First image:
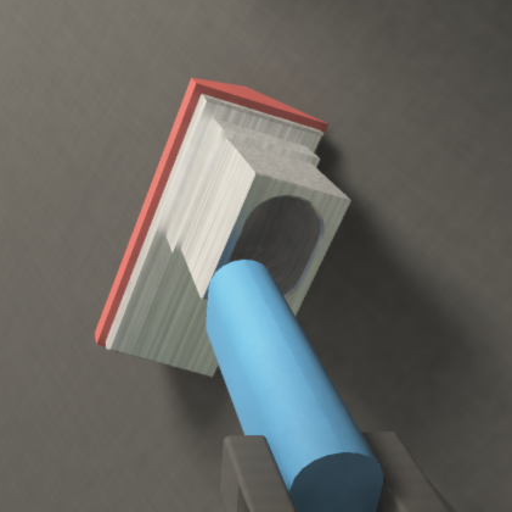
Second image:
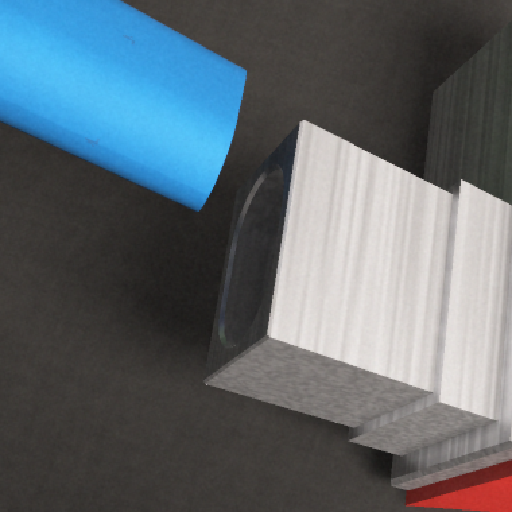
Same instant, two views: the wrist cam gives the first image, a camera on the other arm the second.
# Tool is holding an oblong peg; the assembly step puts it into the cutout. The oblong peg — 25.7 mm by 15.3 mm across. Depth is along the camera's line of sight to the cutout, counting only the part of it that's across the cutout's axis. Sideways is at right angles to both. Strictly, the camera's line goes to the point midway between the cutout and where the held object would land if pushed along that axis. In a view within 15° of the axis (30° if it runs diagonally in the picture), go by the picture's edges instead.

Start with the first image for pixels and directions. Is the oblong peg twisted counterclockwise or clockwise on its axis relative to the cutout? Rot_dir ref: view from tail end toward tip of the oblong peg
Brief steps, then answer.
Across its tip, its midline runs from (207, 306) to (270, 303)
Matched to the cutout, that would run from (209, 297) to (267, 312)
So it's rolled about 19° counterclockwise
So: Counterclockwise
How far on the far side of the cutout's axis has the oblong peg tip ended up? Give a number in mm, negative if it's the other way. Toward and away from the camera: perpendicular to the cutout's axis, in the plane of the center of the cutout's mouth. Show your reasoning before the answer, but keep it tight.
The first image: tip at (239, 305), cutout at (274, 251)
The second image: tip at (221, 139), cutout at (250, 255)
Let g be the gap along the axis, d the offset away from the first image's camera, and s the offset to the right in the first image
s ≈ -14.0 mm
In the first image it looks 6.3 mm out along the axis: 0.52 g + 0.85 d + 0.06 s = 6.3
In the second image it looks 9.0 mm out along the axis: 0.96 g + 0.28 d + 0.06 s = 9.0
Solving: g = 9.5 mm, d = 2.6 mm
So: 2.6
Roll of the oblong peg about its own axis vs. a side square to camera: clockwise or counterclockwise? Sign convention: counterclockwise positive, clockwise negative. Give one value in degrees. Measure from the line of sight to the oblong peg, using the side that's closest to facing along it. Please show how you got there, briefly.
Across its tip, its midline runs from (207, 306) to (270, 303)
Square to the camera, that would run from (209, 317) to (269, 292)
So it's rolled about 24° clockwise
So: -24
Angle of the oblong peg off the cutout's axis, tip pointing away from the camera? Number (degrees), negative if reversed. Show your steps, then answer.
If it were straight, the oblong peg would be seen about 34° from end-on
It's seen about 41° from end-on
Its tail end leans 41 - 34 = 7° farther from the camera, so its tip points closer to the camera
So: -7
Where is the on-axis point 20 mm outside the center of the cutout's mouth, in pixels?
(302, 292)
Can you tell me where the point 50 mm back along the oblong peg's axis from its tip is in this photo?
(321, 483)
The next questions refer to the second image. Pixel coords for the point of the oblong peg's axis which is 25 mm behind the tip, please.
(40, 48)
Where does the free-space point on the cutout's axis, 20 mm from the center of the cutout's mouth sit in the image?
(118, 204)
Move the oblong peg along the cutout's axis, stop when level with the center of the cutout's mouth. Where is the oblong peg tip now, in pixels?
(280, 167)
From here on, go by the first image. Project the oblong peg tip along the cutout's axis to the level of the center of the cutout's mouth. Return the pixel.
(229, 285)
